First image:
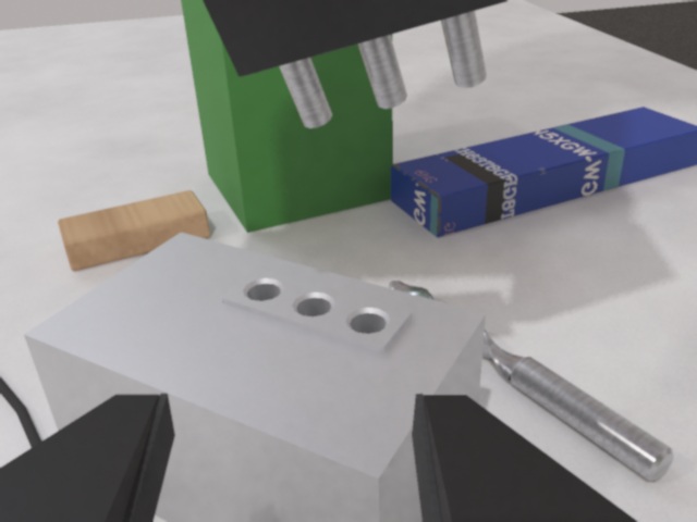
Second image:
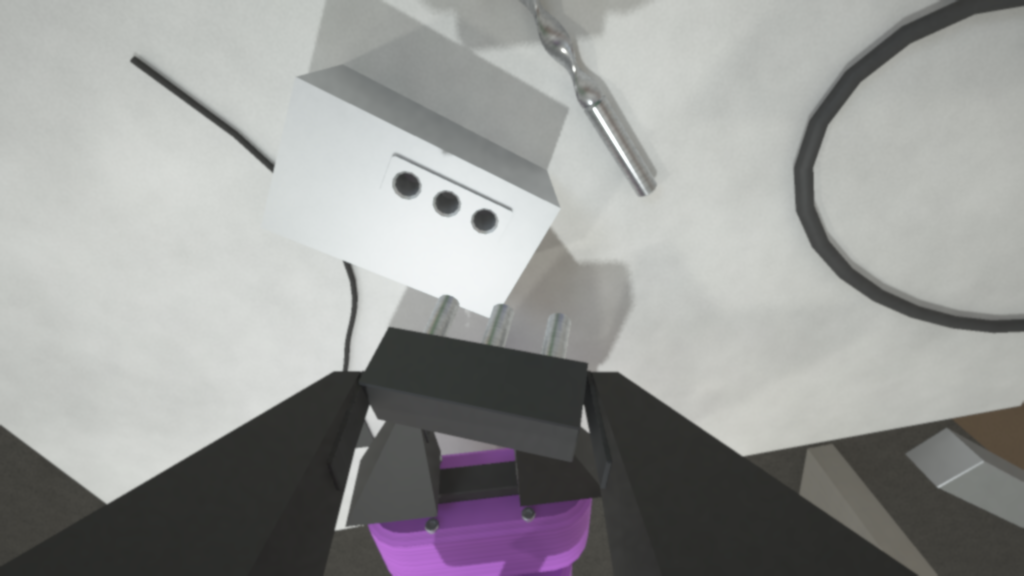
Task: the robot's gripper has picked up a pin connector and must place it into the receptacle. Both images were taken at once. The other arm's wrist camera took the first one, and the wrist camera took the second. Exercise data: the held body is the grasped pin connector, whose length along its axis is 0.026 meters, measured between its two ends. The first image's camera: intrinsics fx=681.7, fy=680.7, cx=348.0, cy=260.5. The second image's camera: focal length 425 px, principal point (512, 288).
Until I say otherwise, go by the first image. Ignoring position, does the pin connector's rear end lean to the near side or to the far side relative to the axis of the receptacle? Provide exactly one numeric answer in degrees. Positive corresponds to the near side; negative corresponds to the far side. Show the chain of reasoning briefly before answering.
If it were straight, the pin connector would be seen about 72° from end-on
It's seen about 58° from end-on
Its rear end leans 72 - 58 = 14° to the near side, so its leading end points to the far side
=> 14
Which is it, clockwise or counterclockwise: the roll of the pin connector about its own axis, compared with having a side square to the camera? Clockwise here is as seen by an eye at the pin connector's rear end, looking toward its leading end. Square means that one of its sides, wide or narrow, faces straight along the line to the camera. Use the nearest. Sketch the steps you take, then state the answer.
Across its leading end, its midline runs from (304, 122) to (485, 74)
Square to the camera, that would run from (304, 128) to (482, 68)
So it's rolled about 7° clockwise
=> clockwise
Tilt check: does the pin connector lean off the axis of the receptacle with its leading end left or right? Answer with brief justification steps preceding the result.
Leading end at (392, 99)
10 mm back along its center line: (374, 40)
If it were straight, that would be at (391, 31)
The difference has a component of 18.5 px left
At about 6.98 px/mm, that's 18.5 / 6.98 = 2.7 mm
Its rear end leans asin(2.7 / 10) = 16° that way, so its leading end points right
=> right
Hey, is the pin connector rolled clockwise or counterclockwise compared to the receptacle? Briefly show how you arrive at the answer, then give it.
Across its leading end, its midline runs from (304, 122) to (485, 74)
Matched to the receptacle, that would run from (315, 97) to (480, 100)
So it's rolled about 26° counterclockwise
=> counterclockwise
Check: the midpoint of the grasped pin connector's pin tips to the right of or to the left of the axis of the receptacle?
right
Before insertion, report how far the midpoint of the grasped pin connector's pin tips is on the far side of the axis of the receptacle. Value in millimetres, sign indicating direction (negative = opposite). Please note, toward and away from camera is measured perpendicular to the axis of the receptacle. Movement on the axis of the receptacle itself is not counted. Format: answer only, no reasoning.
-8.5
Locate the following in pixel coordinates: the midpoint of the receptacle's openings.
(313, 304)
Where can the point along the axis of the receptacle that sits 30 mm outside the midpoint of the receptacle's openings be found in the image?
(302, 161)
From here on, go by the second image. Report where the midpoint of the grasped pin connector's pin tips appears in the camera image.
(503, 311)
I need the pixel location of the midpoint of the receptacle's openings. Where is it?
(446, 204)
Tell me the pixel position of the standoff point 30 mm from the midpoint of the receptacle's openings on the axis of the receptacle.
(434, 251)
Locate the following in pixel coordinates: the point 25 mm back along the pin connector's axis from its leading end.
(469, 419)
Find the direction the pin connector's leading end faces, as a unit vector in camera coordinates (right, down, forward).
[0.22, -0.71, 0.67]
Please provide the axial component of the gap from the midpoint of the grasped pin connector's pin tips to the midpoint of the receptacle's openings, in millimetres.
43.0 mm
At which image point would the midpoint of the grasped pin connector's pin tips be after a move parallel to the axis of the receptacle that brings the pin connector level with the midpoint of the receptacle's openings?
(500, 228)
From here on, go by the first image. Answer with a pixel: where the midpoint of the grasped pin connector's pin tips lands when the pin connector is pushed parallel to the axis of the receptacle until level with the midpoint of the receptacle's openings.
(393, 326)
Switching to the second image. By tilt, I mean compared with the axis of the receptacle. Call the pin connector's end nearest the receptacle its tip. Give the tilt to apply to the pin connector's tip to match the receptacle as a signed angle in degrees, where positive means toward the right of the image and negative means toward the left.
-12°
